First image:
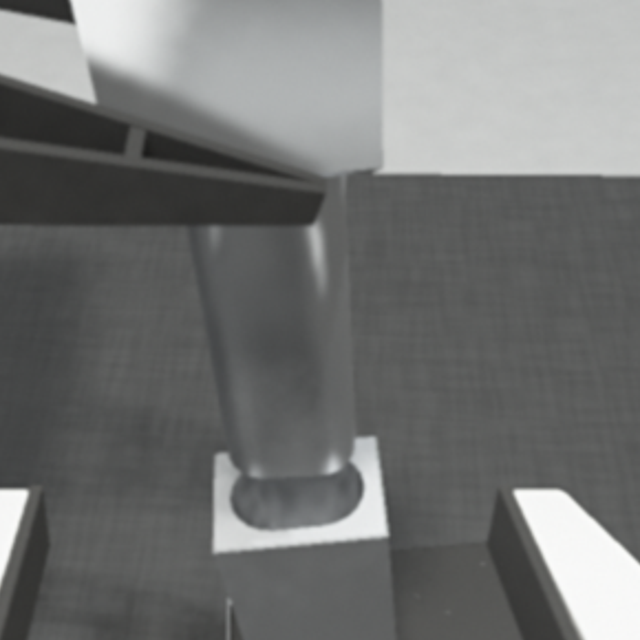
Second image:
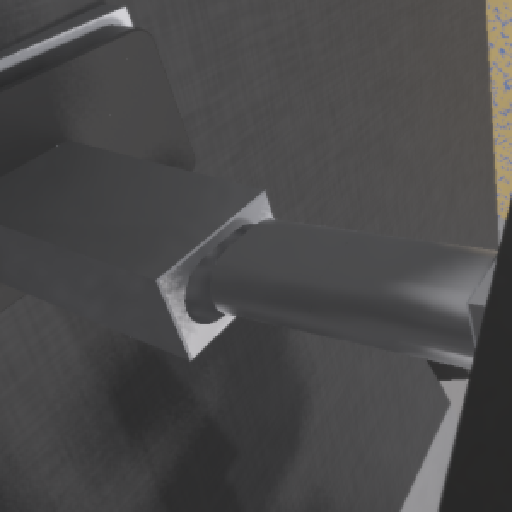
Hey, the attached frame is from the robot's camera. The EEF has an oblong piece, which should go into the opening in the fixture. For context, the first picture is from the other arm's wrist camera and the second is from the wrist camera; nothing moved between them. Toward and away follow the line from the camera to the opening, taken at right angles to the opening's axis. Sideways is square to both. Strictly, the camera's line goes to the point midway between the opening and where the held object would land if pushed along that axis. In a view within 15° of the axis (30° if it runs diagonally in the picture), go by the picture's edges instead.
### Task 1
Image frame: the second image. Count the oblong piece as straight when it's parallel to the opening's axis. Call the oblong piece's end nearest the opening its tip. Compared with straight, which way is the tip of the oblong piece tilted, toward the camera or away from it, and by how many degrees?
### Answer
Away from the camera, 3°
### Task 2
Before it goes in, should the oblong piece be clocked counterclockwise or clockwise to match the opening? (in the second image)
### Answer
counterclockwise
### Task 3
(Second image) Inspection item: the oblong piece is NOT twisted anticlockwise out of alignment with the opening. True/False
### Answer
True
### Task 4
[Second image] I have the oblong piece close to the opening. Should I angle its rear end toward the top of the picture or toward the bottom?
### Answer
Bottom
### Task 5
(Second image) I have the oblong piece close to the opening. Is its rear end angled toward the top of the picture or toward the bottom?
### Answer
Top
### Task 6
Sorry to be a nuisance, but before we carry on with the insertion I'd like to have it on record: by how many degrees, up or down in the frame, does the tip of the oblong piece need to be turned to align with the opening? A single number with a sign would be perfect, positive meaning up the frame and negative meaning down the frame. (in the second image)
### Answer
+5°
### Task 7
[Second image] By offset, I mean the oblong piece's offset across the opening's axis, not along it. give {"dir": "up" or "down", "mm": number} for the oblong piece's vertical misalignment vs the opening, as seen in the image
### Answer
{"dir": "up", "mm": 2}
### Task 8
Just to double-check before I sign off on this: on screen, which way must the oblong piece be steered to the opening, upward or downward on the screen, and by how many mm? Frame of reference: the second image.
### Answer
Downward, 2 mm
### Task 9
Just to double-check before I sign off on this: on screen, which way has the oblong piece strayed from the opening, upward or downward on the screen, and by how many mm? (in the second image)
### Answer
Upward, 2 mm
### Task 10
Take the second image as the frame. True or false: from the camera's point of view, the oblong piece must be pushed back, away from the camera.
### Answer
True
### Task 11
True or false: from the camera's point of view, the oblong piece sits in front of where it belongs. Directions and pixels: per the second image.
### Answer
True
